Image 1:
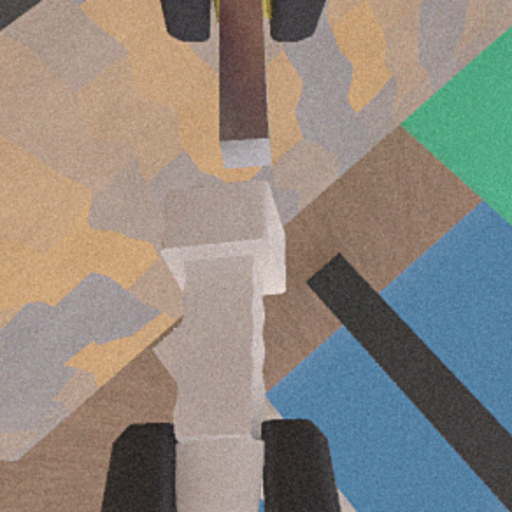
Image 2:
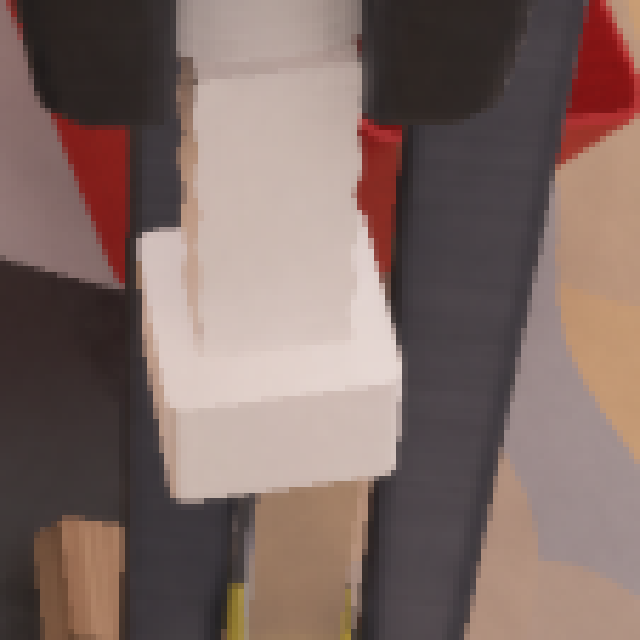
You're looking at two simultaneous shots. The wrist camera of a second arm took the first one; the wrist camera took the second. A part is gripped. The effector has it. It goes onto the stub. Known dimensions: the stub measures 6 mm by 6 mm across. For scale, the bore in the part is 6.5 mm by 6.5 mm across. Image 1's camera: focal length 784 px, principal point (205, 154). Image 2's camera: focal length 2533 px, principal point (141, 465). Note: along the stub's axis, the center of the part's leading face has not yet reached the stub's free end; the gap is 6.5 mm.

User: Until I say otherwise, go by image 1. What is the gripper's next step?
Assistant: Swing the part's tail end 4 deg away from the viewer, pivoting on its leading end. Twist it 8 deg clockwise, as seen from its tail end. Move the part 2.5 mm to the right and 3.2 mm toward the viewer. Then slide it straight on.
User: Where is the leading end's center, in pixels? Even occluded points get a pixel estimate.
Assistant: (227, 212)
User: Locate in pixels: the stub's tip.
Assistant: (245, 153)
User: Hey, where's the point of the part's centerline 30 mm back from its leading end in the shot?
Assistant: (218, 462)
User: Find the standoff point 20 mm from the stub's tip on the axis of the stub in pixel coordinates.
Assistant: (250, 303)
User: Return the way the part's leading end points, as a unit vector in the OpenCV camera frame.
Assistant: [0.04, -0.78, 0.63]
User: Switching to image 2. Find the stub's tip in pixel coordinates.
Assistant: (308, 421)
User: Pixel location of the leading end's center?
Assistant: (266, 402)
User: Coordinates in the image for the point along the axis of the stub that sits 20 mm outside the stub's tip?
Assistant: (326, 210)
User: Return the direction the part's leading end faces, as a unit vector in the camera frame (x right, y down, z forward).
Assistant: [0.04, 0.59, 0.80]
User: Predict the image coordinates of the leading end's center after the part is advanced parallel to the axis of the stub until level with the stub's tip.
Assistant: (263, 464)
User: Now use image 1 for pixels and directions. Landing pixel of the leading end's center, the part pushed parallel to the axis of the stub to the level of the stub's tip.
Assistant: (226, 168)
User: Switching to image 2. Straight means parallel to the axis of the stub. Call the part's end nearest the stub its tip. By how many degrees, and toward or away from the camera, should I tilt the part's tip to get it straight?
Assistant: 4 degrees, away from the camera.
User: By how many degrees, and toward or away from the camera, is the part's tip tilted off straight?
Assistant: 4 degrees, toward the camera.
